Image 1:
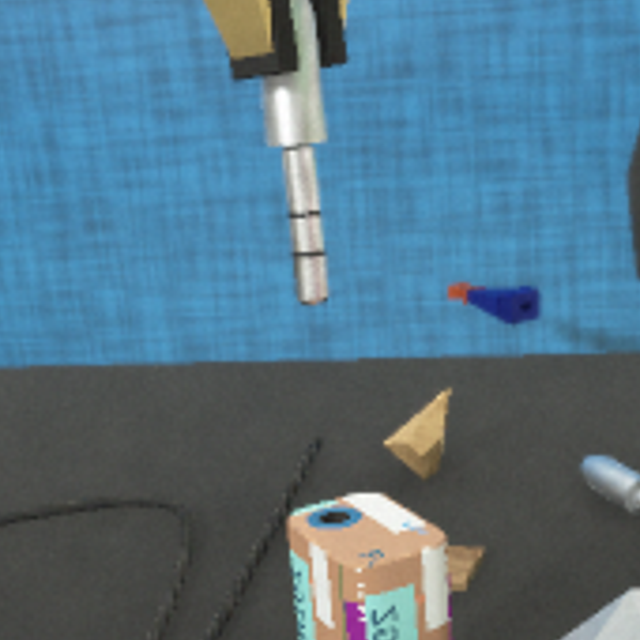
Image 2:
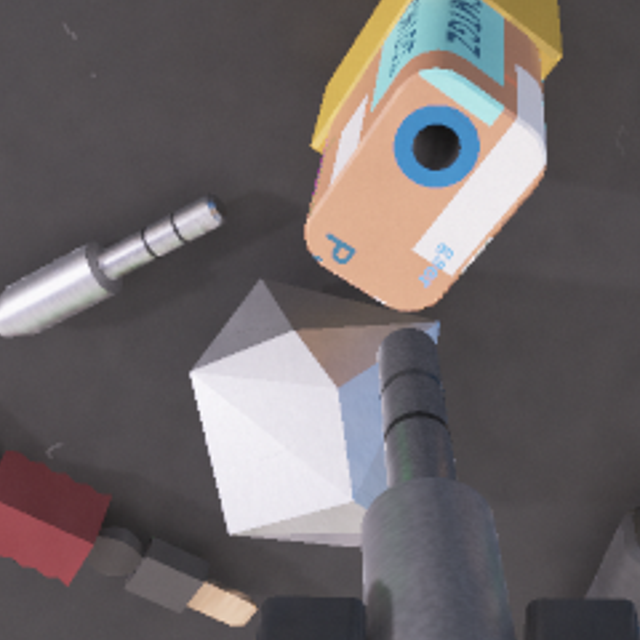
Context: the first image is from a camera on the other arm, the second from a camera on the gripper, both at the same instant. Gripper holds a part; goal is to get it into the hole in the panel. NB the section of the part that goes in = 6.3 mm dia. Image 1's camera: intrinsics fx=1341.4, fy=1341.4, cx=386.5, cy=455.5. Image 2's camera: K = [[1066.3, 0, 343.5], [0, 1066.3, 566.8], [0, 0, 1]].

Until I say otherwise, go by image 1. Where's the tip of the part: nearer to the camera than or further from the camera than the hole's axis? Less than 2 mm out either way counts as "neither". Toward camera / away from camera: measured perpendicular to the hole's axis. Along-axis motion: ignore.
neither
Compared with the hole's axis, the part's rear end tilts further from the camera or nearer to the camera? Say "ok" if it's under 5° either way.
Further
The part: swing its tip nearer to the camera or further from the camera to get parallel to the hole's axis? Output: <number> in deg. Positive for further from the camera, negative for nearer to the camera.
8.4
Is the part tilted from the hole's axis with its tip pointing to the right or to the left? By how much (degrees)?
Right, 0.8°
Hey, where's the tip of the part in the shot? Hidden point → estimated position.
(313, 303)
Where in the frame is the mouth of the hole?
(334, 517)
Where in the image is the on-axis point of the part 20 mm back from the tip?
(302, 198)
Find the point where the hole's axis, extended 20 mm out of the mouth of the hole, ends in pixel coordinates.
(326, 426)
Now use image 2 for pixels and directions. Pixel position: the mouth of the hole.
(436, 147)
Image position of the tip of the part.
(406, 349)
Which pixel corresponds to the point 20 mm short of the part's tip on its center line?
(419, 460)
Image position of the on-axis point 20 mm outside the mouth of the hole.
(429, 222)
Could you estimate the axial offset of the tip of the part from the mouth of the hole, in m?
0.046 m
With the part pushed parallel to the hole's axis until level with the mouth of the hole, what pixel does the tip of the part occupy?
(427, 150)
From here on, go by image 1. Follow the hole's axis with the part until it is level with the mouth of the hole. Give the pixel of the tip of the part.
(333, 520)
